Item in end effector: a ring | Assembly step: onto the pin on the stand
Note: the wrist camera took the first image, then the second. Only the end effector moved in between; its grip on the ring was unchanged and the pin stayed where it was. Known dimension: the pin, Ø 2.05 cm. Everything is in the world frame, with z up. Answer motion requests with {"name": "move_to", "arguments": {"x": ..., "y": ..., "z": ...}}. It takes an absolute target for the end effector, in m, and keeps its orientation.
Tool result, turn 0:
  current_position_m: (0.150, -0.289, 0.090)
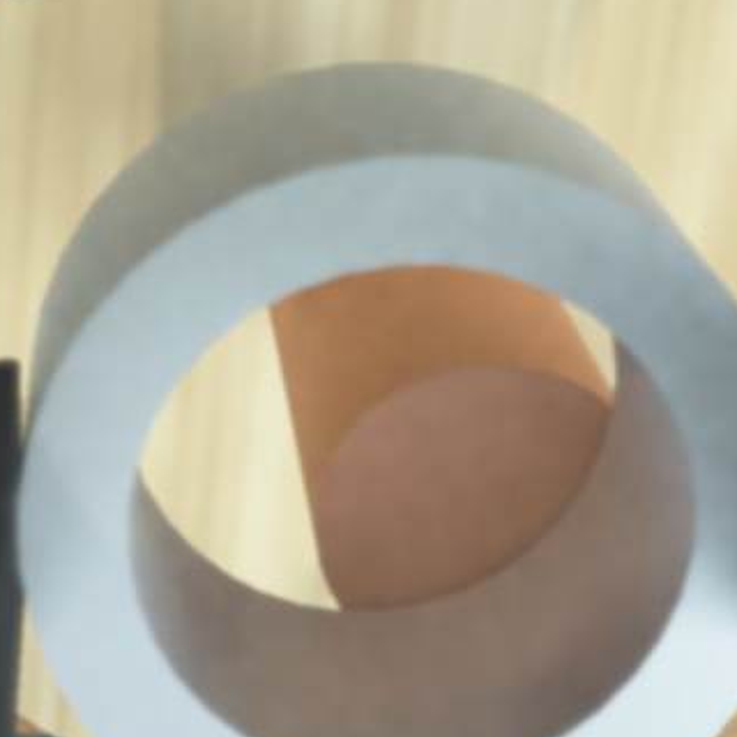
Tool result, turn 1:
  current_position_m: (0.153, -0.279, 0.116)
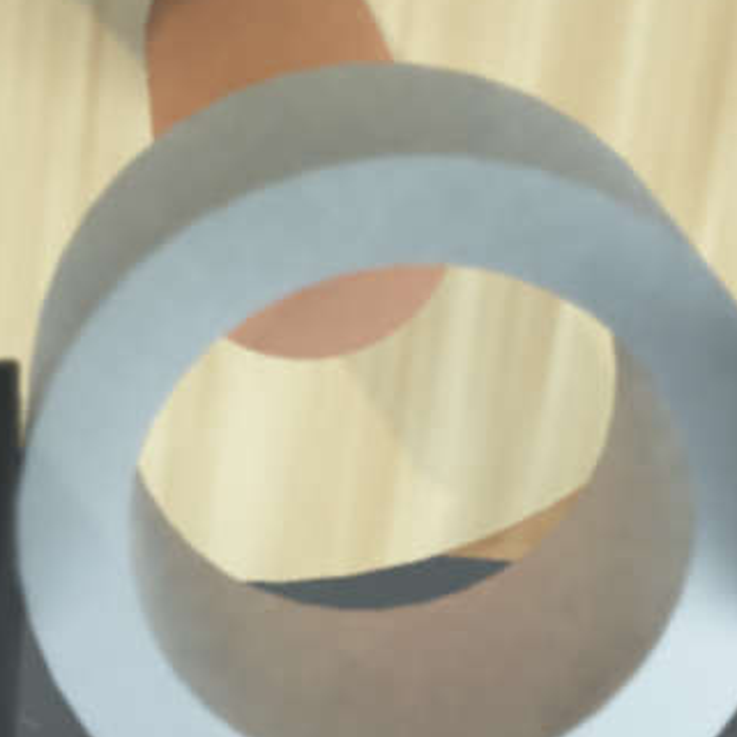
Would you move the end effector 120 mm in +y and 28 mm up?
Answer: {"name": "move_to", "arguments": {"x": 0.153, "y": -0.159, "z": 0.144}}

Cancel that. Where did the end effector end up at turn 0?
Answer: (0.150, -0.289, 0.090)
